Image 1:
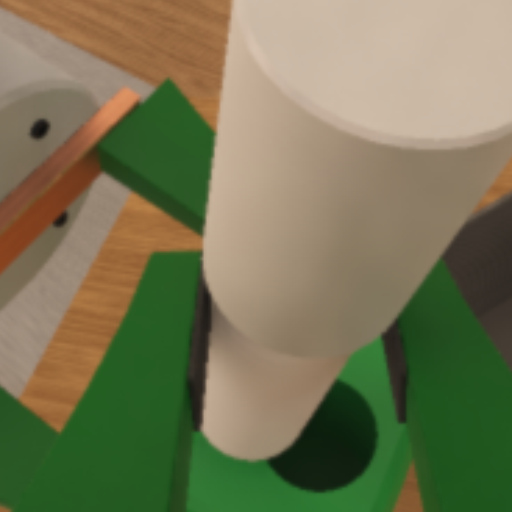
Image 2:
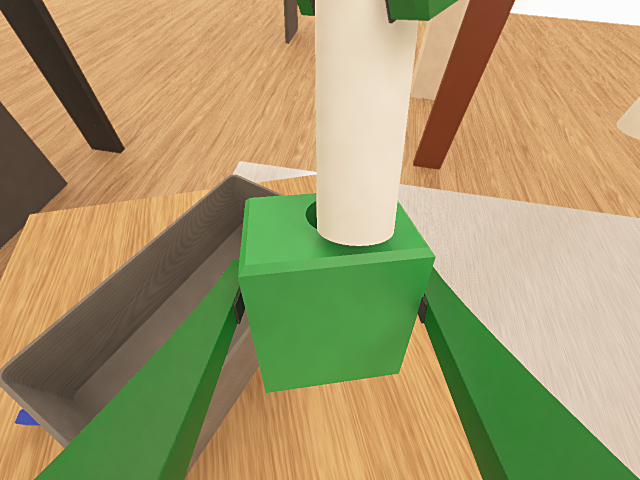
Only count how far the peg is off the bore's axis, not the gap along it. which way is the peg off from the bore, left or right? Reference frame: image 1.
left

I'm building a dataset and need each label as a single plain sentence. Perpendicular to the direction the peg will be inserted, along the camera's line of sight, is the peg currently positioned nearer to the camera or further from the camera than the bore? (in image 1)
It is positioned further from the camera.

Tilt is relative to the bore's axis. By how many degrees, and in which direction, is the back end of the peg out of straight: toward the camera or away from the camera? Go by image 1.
7°, toward the camera

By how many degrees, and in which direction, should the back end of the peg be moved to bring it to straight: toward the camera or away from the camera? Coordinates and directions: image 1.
7°, away from the camera

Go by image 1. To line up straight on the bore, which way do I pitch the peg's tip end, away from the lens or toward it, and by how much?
Toward the lens, 7°

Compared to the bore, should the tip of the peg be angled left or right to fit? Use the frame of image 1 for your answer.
Right.

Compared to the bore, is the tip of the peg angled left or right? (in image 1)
Left.

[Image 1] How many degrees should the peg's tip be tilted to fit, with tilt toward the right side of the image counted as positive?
9°
